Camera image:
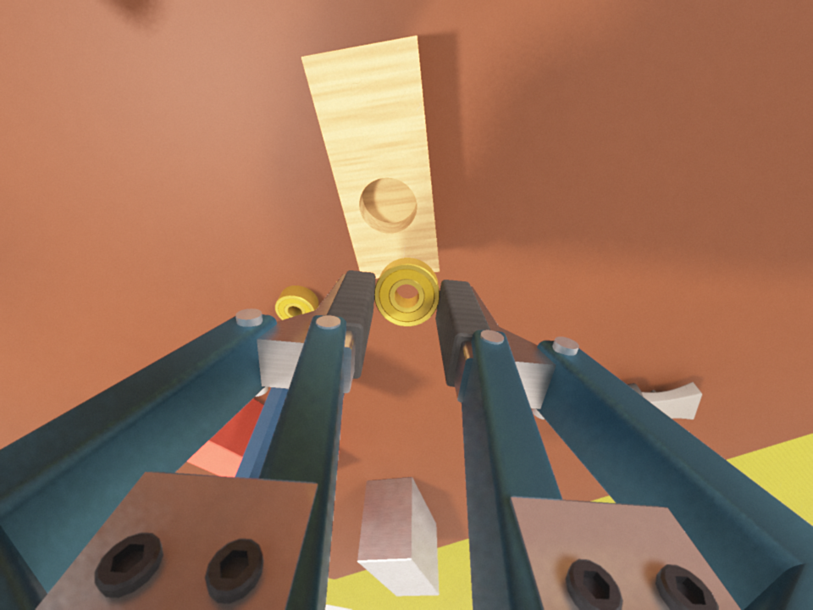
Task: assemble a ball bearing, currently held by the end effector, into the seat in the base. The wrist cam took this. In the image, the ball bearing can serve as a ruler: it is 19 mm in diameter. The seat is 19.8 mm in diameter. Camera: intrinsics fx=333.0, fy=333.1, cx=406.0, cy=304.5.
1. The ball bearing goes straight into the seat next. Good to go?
Not yet. Swing the ball bearing's tail end 3° right and 19° farther from the camera, pivoting on its leading end. Move the ball bearing 8.8 mm left and 15.0 mm closer to the camera. Then slide it straight in.
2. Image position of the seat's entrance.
(388, 207)
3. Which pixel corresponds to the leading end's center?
(407, 287)
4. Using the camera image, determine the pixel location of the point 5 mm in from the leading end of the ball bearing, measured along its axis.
(407, 292)
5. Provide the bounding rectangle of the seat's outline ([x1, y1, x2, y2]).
[359, 177, 417, 233]
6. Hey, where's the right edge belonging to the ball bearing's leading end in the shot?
(438, 290)
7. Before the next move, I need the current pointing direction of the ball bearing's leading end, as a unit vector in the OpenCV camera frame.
[0.04, -0.34, 0.94]
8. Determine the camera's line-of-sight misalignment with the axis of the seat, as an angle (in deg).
23°
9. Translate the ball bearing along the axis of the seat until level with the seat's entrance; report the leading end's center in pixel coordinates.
(409, 248)
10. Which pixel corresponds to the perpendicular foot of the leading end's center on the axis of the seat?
(382, 242)
